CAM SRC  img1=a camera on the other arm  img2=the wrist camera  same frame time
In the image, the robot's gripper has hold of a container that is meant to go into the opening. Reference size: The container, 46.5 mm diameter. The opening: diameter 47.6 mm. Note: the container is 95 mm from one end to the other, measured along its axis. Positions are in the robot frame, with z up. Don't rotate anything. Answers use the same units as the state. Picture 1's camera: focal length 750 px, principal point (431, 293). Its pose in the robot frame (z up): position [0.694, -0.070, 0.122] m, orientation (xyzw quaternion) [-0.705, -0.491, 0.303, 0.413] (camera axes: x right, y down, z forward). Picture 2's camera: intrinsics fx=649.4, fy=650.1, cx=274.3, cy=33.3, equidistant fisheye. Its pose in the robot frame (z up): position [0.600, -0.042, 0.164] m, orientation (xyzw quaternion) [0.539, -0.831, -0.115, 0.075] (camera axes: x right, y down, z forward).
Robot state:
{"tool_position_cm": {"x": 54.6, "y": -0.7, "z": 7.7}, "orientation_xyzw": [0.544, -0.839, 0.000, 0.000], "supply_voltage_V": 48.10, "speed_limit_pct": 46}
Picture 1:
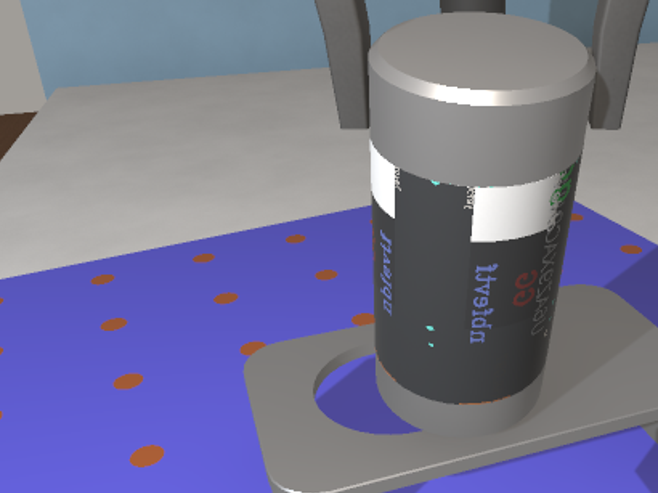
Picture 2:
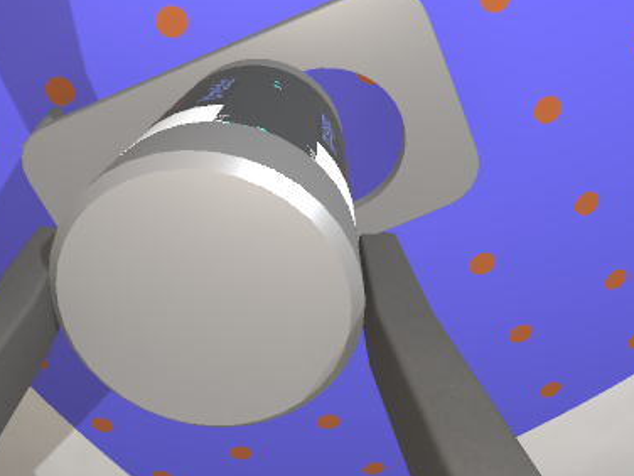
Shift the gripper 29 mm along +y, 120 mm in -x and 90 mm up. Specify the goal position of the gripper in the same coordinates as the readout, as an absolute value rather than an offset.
{"x": 42.6, "y": 2.2, "z": 16.7}
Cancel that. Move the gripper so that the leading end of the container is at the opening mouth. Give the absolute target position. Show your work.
Now at {"x": 54.6, "y": -0.7, "z": 7.7}
Move by {"x": -1.1, "y": -1.5, "z": -0.5}
x: 54.6 - 1.1 = 53.5
y: -0.7 - 1.5 = -2.2
z: 7.7 - 0.5 = 7.2
Final answer: {"x": 53.5, "y": -2.2, "z": 7.2}
